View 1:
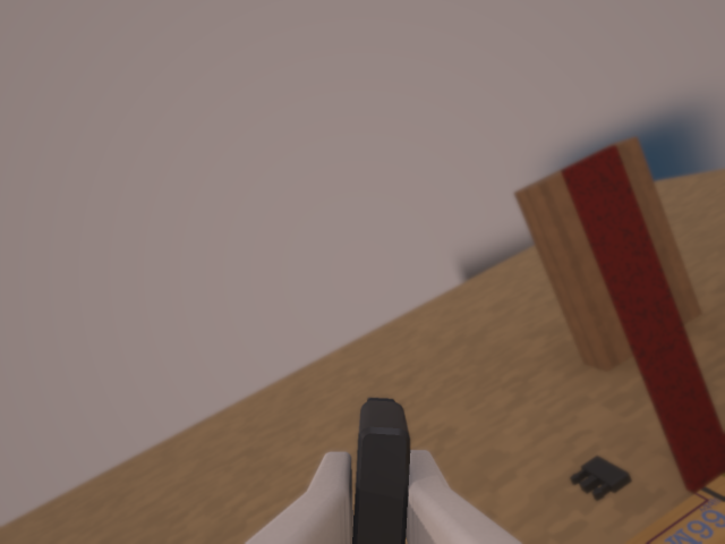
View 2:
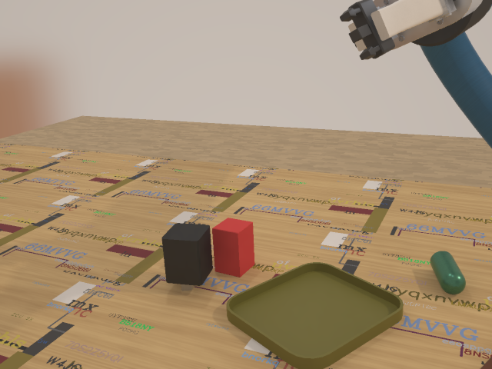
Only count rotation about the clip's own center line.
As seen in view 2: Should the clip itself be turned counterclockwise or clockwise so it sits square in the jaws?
Clockwise
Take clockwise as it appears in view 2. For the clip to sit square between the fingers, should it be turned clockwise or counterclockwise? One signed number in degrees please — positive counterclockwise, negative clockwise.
-5
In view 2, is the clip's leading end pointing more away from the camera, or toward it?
Toward
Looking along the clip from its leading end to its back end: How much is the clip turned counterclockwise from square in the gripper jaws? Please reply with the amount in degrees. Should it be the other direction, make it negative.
5
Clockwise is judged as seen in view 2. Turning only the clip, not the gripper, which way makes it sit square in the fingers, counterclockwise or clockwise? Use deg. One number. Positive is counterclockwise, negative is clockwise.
-5
